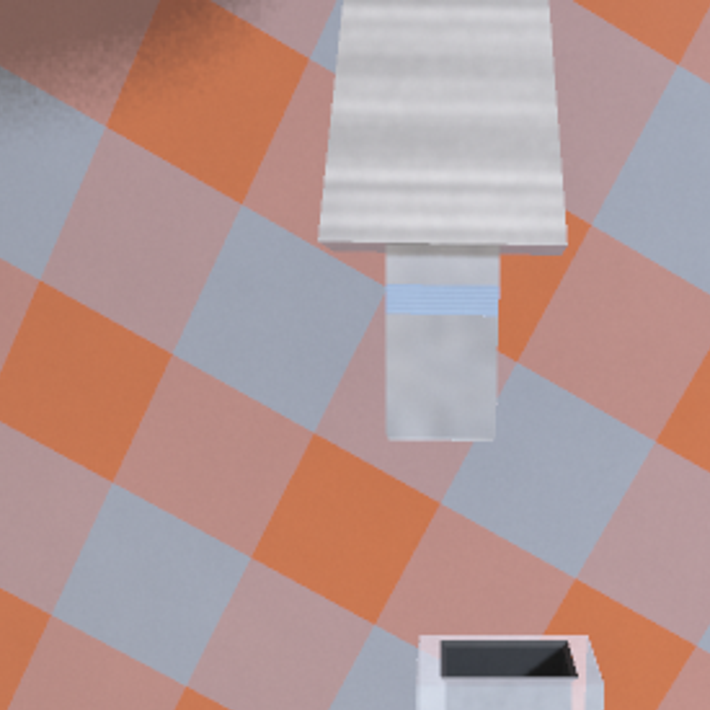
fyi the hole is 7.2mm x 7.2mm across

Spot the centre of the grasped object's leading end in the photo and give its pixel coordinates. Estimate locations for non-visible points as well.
(442, 437)
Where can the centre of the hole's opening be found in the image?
(506, 658)
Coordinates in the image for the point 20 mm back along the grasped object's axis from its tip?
(447, 74)
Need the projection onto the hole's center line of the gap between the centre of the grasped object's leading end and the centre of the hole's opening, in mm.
12.1 mm
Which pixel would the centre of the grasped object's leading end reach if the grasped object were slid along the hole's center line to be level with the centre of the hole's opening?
(443, 633)
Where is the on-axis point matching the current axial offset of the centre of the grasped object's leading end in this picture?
(509, 451)
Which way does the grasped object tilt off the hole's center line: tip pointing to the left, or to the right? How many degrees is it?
Left, 1°
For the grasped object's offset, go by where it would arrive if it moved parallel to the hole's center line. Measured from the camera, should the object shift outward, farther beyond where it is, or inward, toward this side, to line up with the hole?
Inward
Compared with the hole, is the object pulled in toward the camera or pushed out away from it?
Pushed out
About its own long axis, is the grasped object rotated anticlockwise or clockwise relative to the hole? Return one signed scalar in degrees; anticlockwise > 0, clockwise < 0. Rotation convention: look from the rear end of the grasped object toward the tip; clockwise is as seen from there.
-2
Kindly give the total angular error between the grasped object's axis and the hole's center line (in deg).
5°
